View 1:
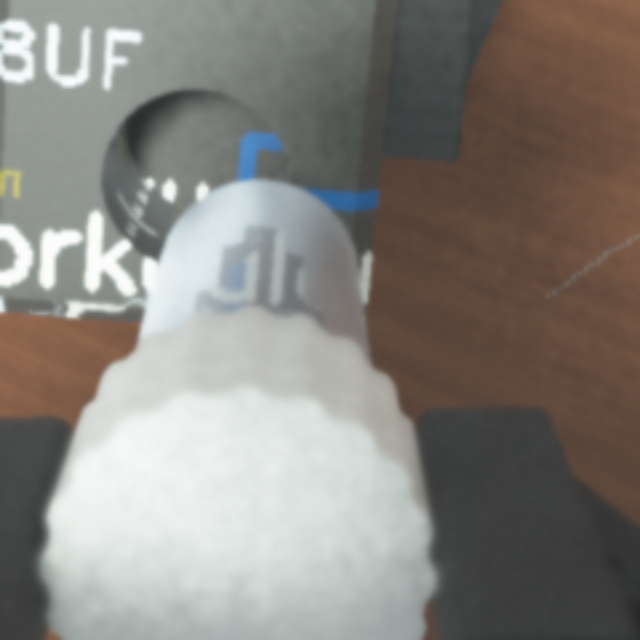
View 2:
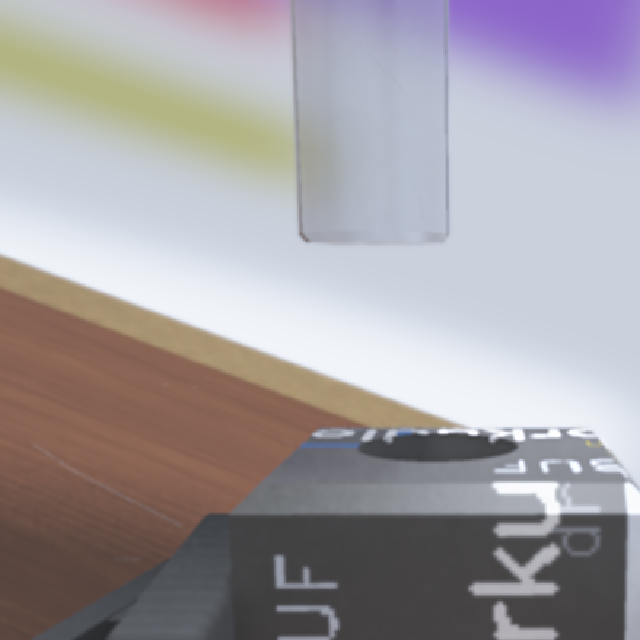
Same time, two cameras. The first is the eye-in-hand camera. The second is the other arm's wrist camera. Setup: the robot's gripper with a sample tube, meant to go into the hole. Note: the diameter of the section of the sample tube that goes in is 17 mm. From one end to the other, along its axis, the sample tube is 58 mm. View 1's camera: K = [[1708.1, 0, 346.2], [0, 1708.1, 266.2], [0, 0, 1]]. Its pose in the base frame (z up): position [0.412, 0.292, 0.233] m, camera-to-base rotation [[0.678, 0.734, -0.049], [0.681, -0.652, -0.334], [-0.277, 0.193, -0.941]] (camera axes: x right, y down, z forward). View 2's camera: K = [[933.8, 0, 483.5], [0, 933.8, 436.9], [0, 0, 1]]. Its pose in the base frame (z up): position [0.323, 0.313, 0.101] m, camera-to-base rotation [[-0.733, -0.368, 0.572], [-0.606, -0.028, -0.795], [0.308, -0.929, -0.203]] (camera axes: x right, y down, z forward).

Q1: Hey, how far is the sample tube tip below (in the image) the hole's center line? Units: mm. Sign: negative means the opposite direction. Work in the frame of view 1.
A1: 2.9
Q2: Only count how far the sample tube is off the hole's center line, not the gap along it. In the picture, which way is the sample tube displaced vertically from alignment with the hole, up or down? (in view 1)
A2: Down
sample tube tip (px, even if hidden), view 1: (259, 273)
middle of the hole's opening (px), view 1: (195, 181)
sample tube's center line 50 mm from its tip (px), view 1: (243, 511)
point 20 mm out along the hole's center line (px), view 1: (182, 233)
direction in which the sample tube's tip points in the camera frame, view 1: [-0.03, -0.27, 0.96]
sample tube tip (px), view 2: (375, 243)
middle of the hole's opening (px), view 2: (438, 446)
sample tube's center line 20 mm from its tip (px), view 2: (370, 56)
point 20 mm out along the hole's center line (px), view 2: (436, 269)
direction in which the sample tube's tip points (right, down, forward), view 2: [0.00, 0.99, 0.17]
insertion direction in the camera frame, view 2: [0.00, 0.99, 0.17]
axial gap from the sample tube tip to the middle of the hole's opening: 22.9 mm
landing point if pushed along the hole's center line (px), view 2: (379, 443)
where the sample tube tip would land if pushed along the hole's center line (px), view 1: (264, 209)
